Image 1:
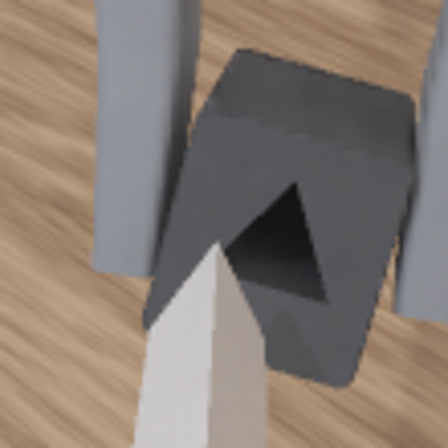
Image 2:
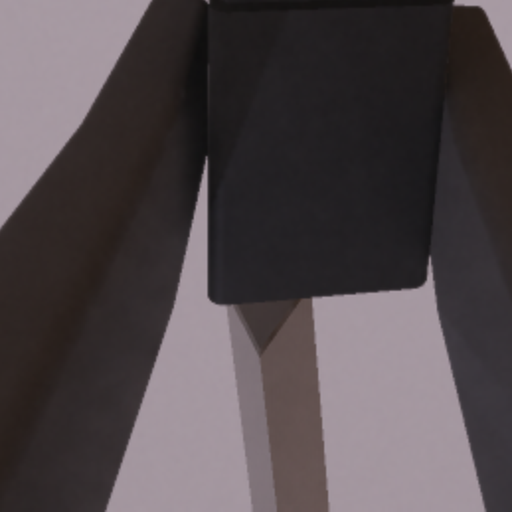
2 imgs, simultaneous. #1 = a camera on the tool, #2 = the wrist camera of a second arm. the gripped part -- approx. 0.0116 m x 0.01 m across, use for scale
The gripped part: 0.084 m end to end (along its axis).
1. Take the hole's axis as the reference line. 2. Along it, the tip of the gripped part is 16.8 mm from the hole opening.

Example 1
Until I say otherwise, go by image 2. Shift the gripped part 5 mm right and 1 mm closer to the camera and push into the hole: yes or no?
No. Swing the gripped part's back end 5.6° left and 2.8° closer to the camera, pivoting on its tip. Roll it 9.0° clockwise, as seen from its back end. Then make that move, and push it straight in.
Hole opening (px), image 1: (275, 251)
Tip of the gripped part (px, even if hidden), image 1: (210, 302)
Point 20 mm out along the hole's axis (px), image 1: (260, 308)
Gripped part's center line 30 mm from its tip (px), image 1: (203, 431)
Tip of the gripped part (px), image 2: (264, 307)
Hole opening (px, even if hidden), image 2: (308, 209)
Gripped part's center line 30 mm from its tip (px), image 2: (281, 463)
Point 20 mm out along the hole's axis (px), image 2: (302, 335)
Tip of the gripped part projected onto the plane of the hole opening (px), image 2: (267, 201)
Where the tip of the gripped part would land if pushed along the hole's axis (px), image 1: (228, 255)
